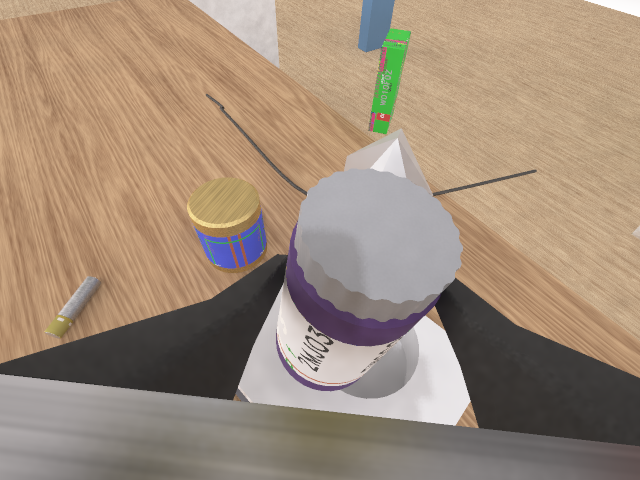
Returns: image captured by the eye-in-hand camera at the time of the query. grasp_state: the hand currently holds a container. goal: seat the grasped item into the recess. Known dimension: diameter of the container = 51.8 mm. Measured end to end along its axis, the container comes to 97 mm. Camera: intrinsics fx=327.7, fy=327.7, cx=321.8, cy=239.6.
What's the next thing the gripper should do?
Tilt the container's rear end 8.0 degrees to the left, pivoting on its lower end. Move the container 22 mm to the right and 11 mm further from the camera. Then guide it straight in.
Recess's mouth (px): (365, 340)
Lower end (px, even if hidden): (324, 339)
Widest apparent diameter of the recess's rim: 111 px
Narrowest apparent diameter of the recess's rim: 101 px
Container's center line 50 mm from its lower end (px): (346, 297)
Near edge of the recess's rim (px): (354, 396)
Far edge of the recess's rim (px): (374, 295)
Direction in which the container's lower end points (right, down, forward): [-0.17, 0.58, 0.80]
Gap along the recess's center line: 14 mm
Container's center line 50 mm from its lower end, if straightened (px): (329, 293)
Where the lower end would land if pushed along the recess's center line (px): (324, 348)
